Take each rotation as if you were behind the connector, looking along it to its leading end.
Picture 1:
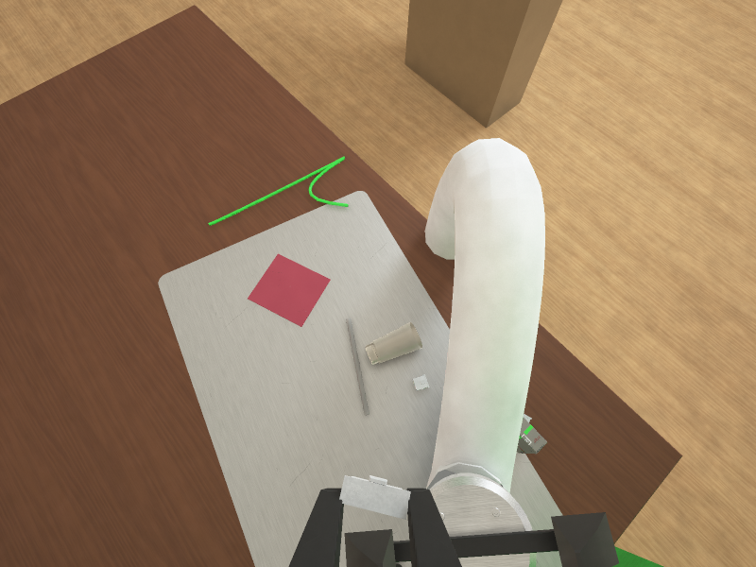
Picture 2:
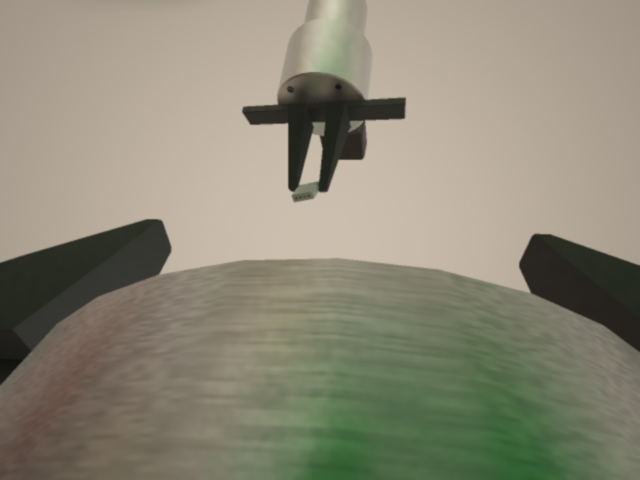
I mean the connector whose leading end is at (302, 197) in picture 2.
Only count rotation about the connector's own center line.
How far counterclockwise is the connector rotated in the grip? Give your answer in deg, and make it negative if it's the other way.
-13

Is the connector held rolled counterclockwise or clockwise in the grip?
Clockwise
